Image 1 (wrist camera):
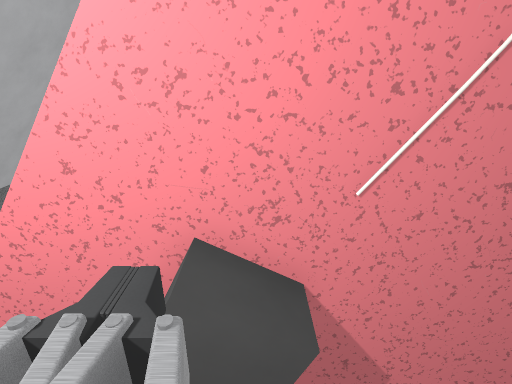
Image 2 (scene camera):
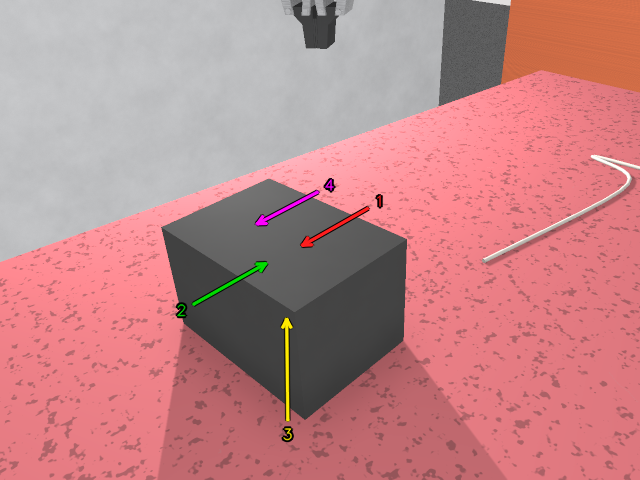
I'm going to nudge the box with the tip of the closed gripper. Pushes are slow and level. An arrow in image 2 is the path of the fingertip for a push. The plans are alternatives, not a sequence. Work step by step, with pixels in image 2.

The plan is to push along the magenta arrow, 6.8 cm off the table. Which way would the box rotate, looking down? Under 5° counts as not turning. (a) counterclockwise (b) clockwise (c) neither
Center of mass: [284, 285]
Path: [317, 192] to [257, 223]
Looking along the push, its line passes 5.5 cm right of the center of mass.
Pushing on the right turns it counterclockwise.
Answer: a

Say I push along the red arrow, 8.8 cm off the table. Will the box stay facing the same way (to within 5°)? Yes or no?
Center of mass: [284, 285]
Path: [367, 208] to [302, 245]
Looking along the push, its line passes 1.9 cm left of the center of mass.
Pushing on the left turns it clockwise.
Answer: No
